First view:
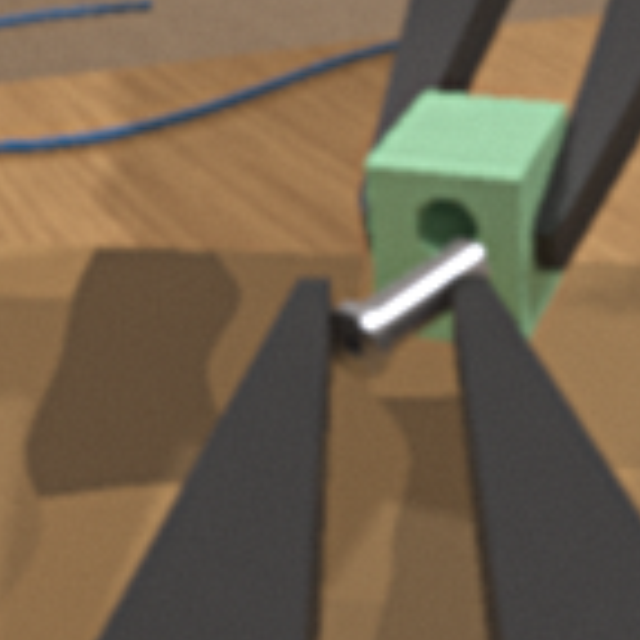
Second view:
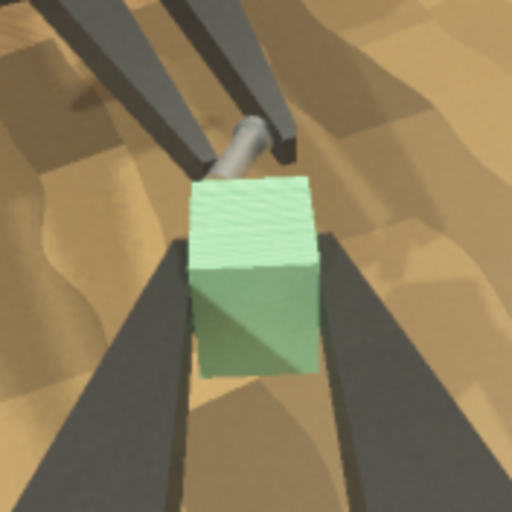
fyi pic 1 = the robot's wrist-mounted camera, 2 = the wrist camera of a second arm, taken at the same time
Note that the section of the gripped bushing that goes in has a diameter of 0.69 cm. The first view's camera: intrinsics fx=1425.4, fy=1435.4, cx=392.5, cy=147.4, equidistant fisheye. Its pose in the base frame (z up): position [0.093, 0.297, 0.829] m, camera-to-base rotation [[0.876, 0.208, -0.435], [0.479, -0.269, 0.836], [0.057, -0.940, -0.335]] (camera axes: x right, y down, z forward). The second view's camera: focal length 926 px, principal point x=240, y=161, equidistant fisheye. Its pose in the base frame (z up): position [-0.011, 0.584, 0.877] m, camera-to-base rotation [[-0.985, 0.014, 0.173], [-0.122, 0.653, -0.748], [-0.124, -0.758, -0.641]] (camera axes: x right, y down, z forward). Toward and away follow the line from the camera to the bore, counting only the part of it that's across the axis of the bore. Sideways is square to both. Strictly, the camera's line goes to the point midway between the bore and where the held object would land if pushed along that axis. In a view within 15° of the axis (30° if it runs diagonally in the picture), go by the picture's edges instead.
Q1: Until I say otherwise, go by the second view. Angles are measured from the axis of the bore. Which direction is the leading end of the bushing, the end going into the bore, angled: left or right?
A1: left
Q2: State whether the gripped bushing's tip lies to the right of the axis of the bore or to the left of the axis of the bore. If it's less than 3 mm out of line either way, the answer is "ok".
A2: Left
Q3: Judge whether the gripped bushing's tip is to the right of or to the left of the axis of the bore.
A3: Left
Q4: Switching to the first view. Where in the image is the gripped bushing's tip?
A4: x=468, y=265
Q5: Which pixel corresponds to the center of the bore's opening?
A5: x=446, y=227
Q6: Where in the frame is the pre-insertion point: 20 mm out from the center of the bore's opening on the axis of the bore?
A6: x=395, y=301
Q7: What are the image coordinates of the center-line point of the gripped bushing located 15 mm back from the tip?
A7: x=391, y=318
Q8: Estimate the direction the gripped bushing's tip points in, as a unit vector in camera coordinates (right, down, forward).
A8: [0.66, -0.37, 0.66]
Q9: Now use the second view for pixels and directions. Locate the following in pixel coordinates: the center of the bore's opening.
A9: x=249, y=214
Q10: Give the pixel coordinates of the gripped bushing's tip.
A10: x=218, y=188
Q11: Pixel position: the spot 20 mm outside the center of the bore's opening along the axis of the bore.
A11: x=246, y=157
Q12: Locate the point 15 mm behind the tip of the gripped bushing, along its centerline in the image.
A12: x=243, y=151
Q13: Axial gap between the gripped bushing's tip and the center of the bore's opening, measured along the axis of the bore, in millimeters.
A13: 9.2 mm
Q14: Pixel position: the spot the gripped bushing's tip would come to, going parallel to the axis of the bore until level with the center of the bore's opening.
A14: x=218, y=215
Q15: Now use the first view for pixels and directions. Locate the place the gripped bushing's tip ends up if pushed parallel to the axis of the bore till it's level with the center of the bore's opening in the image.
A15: x=489, y=232
